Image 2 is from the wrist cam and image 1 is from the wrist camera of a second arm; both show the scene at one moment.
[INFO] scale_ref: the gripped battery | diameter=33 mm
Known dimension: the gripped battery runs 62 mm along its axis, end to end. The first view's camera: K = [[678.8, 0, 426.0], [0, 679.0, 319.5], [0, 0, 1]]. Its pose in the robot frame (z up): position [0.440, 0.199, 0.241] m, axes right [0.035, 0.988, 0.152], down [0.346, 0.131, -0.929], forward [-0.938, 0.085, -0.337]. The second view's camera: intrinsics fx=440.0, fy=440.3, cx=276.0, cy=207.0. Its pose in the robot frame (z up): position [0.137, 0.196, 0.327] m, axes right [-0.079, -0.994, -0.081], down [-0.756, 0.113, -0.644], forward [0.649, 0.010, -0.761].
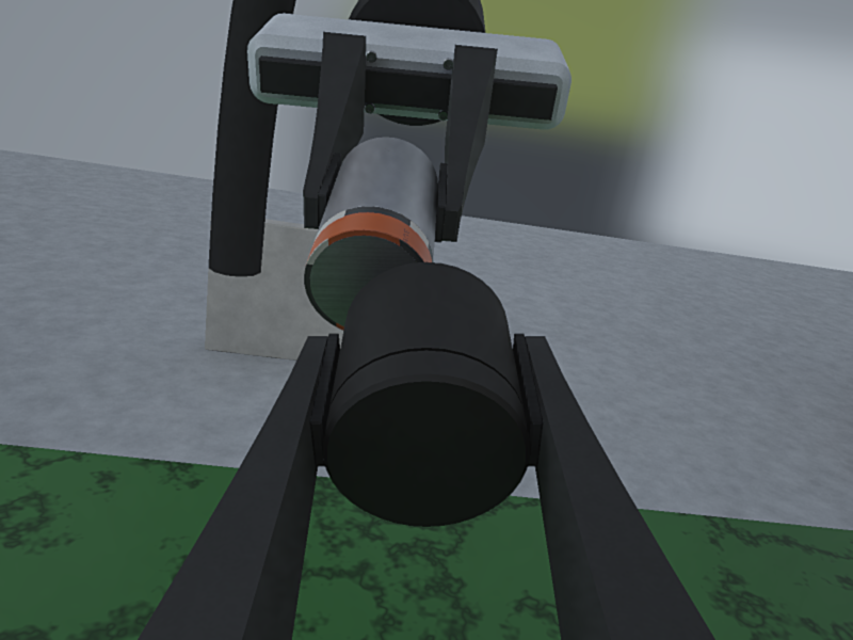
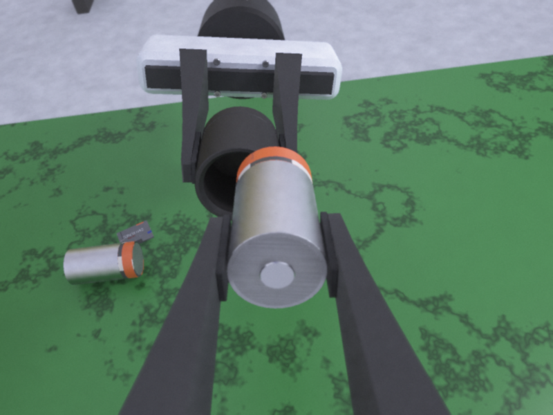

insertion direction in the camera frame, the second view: [-0.06, -0.60, 0.80]
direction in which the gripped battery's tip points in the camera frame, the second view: [-0.02, -0.55, 0.84]
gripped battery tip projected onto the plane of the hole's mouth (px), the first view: (365, 302)
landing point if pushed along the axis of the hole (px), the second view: (273, 170)
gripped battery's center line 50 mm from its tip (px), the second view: (276, 251)
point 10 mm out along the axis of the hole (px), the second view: (239, 199)
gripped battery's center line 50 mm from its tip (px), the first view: (385, 199)
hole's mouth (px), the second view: (239, 187)

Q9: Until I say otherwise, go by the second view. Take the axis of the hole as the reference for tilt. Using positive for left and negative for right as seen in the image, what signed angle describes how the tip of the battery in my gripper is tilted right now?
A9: -2°
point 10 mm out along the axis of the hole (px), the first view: (426, 312)
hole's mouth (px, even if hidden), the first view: (426, 333)
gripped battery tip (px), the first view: (367, 286)
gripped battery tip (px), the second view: (274, 180)

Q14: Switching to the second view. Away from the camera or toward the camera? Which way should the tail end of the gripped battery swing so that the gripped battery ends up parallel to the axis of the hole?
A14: away

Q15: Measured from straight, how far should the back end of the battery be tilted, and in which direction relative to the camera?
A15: 3°, away from the camera

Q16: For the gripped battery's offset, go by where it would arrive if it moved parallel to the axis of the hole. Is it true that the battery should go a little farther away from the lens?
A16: Yes

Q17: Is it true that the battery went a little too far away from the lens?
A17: No

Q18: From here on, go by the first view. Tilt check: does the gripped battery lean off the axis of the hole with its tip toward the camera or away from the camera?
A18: away

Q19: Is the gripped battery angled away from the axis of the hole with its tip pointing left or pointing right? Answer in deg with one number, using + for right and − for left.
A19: -2

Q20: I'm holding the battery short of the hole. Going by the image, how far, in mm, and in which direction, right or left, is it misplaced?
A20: 15.9 mm, left
